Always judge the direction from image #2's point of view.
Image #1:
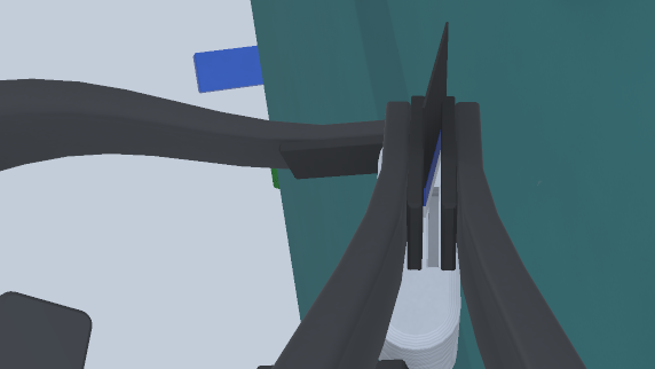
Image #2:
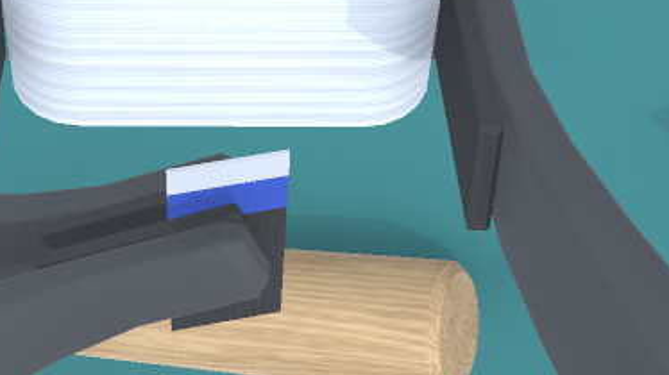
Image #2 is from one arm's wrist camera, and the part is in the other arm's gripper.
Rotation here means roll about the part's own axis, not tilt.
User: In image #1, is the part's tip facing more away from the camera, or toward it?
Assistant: away
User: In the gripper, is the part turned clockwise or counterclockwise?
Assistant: counterclockwise
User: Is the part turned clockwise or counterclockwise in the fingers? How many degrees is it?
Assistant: counterclockwise, 12°
